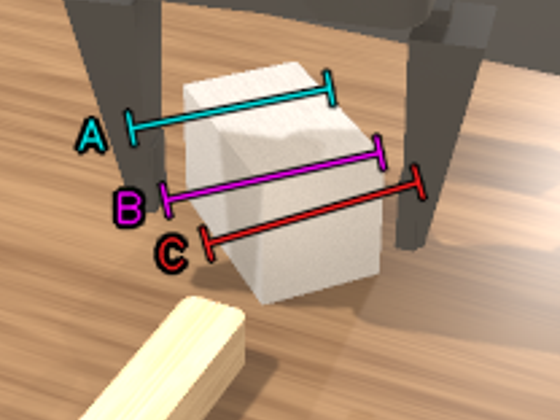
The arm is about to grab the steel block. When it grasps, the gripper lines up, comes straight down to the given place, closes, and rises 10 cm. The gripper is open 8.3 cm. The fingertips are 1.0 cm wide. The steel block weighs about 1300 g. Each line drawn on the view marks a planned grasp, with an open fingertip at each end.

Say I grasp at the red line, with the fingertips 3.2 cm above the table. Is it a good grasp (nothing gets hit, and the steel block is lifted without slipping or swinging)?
No
